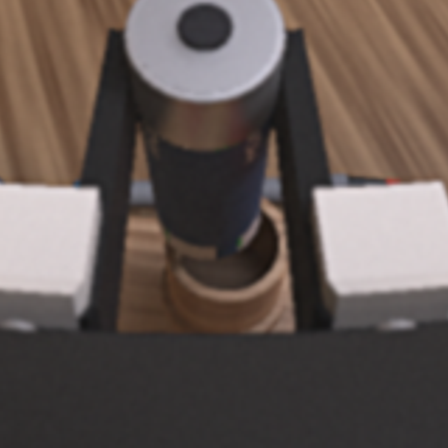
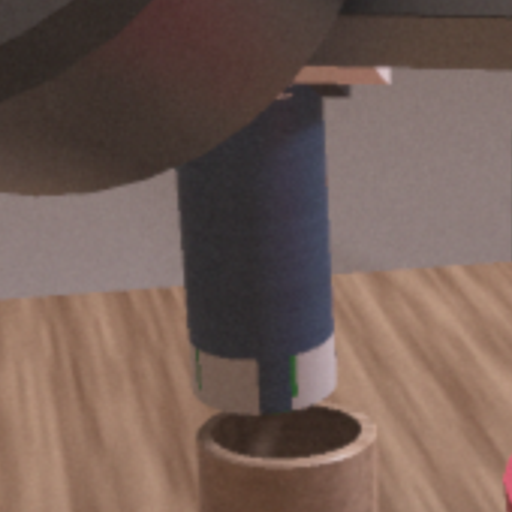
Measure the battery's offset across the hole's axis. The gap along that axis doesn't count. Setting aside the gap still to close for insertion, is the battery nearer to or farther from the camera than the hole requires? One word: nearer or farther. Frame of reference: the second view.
farther
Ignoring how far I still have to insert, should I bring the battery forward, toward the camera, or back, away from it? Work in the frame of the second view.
I should bring it forward.
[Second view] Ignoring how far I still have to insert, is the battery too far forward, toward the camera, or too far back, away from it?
It's too far back.
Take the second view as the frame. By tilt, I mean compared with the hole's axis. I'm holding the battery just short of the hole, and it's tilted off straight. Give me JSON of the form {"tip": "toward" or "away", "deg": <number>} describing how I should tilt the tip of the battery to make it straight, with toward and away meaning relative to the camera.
{"tip": "toward", "deg": 3}
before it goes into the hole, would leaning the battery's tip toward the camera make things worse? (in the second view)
no
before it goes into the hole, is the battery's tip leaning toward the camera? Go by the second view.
no
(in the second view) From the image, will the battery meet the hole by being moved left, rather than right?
No
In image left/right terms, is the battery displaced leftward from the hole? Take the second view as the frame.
Yes
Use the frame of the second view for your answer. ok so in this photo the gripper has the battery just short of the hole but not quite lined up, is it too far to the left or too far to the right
too far to the left
